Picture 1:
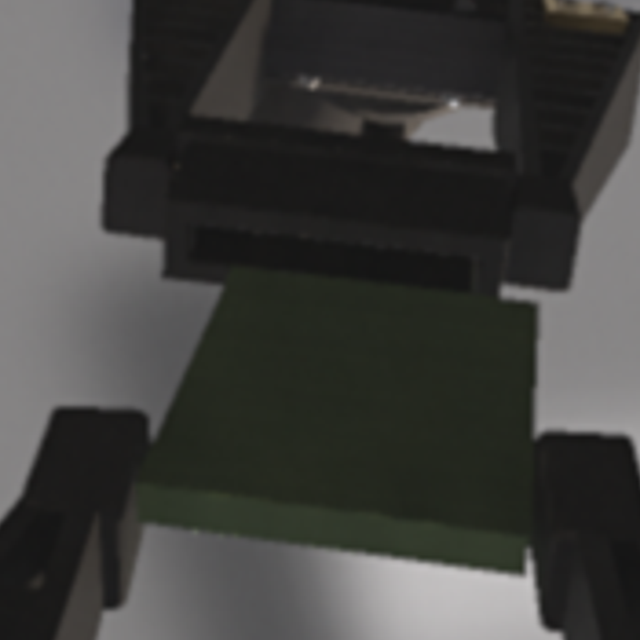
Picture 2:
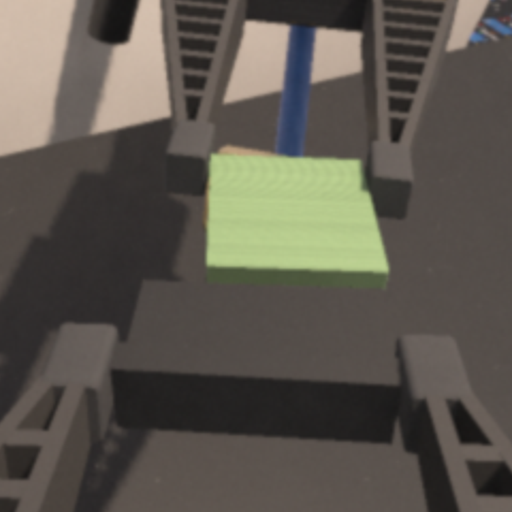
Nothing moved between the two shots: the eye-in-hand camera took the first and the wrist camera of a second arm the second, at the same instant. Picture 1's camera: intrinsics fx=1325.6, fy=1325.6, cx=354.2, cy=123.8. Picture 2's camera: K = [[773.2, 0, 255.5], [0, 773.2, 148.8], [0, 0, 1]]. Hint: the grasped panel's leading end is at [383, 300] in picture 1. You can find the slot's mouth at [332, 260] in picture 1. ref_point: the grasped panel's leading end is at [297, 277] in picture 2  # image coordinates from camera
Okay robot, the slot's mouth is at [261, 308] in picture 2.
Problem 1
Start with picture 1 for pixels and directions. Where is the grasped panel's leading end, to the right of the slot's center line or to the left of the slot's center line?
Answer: right
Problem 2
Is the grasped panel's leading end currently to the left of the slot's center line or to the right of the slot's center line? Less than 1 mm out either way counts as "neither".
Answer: right
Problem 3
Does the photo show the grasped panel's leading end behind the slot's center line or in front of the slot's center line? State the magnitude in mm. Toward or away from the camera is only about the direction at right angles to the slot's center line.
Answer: in front, 2.3 mm
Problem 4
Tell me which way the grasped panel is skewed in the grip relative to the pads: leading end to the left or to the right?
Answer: right
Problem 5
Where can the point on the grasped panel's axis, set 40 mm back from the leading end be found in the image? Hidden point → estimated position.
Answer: [332, 512]
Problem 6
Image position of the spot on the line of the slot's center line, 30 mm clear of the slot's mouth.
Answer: [313, 394]
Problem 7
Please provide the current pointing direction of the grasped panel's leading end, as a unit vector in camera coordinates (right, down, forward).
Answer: [0.15, -0.41, 0.90]
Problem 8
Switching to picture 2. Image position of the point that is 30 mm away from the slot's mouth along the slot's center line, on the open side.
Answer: [268, 215]
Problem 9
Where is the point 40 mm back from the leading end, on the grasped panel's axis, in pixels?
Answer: [285, 170]
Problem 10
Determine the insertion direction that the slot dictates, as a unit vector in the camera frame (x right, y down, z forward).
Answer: [-0.06, 0.55, -0.83]
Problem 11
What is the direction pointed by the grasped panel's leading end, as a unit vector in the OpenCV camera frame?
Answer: [0.03, 0.55, -0.84]
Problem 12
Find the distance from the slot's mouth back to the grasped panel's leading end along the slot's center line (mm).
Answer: 12.2 mm
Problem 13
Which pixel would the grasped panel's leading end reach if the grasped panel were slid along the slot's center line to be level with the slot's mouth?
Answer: [296, 318]
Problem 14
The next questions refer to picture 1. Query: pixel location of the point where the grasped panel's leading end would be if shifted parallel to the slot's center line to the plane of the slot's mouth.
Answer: [387, 251]
